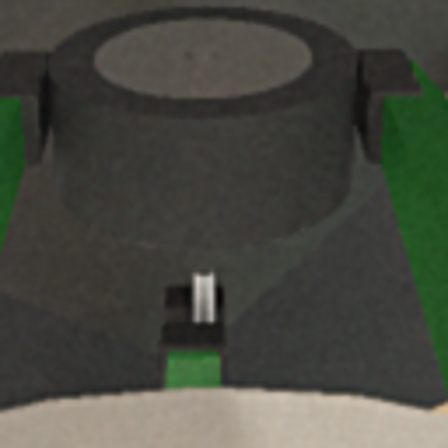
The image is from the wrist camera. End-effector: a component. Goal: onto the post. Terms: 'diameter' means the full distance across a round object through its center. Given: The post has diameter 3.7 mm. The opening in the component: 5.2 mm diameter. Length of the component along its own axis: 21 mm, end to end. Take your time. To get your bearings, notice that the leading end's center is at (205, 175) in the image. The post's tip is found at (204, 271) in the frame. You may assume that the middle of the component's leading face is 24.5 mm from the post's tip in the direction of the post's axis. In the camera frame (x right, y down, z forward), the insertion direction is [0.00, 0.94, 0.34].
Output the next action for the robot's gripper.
Move the component 9.2 mm away from the camera. Then guide it straight on.

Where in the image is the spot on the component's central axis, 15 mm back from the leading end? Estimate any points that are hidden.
(203, 92)

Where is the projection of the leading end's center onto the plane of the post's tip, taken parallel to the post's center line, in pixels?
(205, 300)
